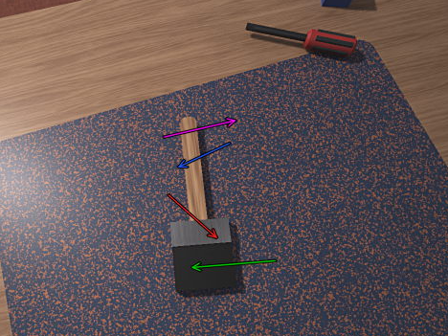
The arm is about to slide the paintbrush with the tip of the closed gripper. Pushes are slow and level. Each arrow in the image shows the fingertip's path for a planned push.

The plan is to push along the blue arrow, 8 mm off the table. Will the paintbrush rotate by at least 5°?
Yes.

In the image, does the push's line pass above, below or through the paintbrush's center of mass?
Above it

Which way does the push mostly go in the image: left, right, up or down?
left
